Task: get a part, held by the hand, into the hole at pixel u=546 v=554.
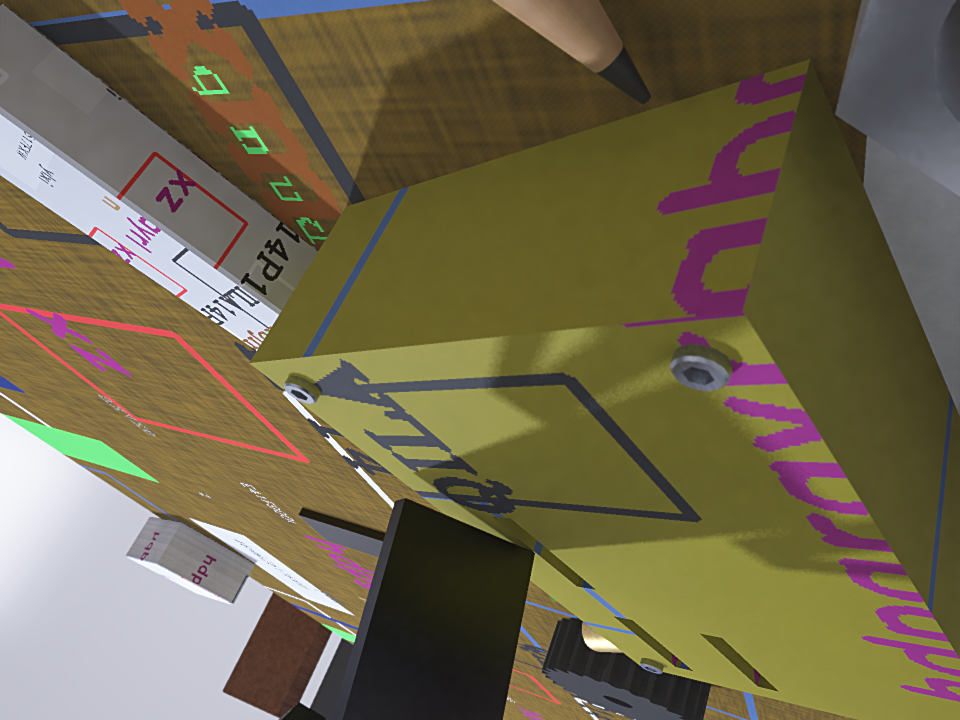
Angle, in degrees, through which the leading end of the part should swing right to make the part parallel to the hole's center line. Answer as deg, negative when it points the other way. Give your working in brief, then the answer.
Leading end at (467, 526)
20 mm back along its center line: (434, 665)
If it were straight, that would be at (413, 657)
The difference has a component of 21.8 px right
At about 7.22 px/mm, that's 21.8 / 7.22 = 3.0 mm
Its back end leans asin(3.0 / 20) = 9° that way, so its leading end points left
Answer: 9
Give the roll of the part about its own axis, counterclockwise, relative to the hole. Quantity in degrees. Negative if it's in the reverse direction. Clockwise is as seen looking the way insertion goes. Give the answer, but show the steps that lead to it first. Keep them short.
Across its leading end, its midline runs from (400, 498) to (529, 553)
Matched to the hole, that would run from (414, 496) to (514, 553)
So it's rolled about 16° counterclockwise
Answer: 16
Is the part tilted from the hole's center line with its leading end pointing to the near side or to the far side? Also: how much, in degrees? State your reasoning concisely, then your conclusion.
Leading end at (467, 526)
20 mm back along its center line: (434, 665)
If it were straight, that would be at (413, 657)
The difference has a component of 0.2 px to the far side
At about 0.88 px/mm, that's 0.2 / 0.88 = 0.2 mm
Its back end leans asin(0.2 / 20) = 1° that way, so its leading end points to the near side
Answer: Near side, 1°
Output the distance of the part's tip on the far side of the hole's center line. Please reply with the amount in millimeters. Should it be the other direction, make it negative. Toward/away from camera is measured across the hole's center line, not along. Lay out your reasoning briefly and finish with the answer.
Leading end at (467, 526), hole at (546, 554)
Gap along the axis ≈ 1.8 mm
Pushed straight in, it lands at (472, 515)
Its miss has a component of 8.1 px to the near side
Scale that way ≈ 1.86 px/mm
Offset = 8.1 / 1.86 = 4.4 mm
Answer: -4.4
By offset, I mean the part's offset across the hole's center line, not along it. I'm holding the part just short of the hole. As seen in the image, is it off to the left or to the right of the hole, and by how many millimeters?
To the left, 12.7 mm
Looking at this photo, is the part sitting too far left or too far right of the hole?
It's sitting too far left.
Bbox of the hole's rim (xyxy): [491, 516, 596, 589]
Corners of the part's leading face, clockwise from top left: (395, 499), (405, 497), (535, 552), (523, 553)
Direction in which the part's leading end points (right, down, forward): [0.22, -0.86, 0.46]
